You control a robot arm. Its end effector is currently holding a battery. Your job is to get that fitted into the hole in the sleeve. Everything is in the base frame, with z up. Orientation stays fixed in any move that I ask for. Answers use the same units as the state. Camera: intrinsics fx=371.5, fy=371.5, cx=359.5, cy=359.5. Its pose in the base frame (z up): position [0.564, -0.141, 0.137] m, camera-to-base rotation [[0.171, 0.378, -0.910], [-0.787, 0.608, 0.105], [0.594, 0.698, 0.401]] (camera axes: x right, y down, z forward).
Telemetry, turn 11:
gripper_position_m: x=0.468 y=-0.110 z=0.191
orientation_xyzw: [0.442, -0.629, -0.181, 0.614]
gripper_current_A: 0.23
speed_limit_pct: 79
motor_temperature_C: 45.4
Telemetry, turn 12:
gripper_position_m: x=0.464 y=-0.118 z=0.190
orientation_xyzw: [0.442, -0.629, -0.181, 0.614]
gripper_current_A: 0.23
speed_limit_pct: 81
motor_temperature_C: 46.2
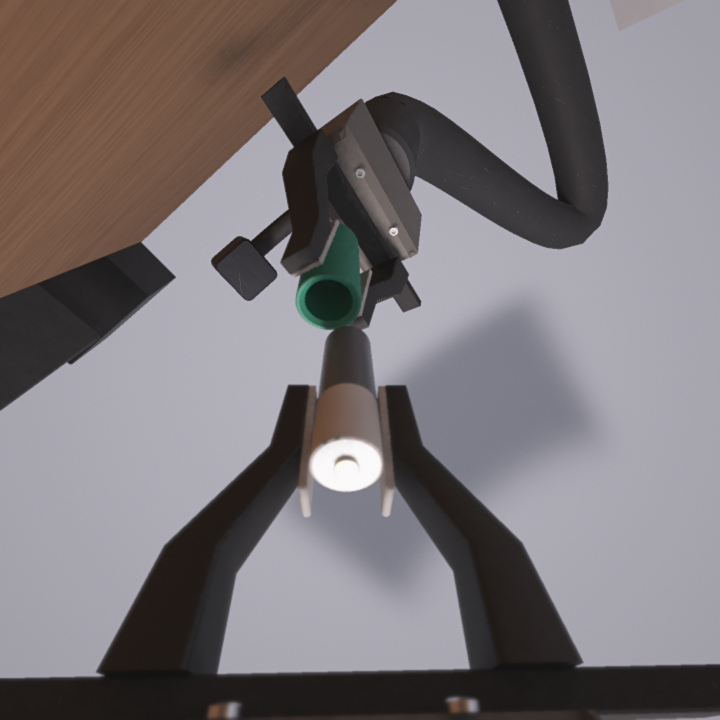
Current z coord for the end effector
0.190 m

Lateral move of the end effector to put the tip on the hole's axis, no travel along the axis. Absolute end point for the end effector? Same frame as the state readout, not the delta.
x=0.467 y=-0.120 z=0.174

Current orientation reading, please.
[0.442, -0.629, -0.181, 0.614]
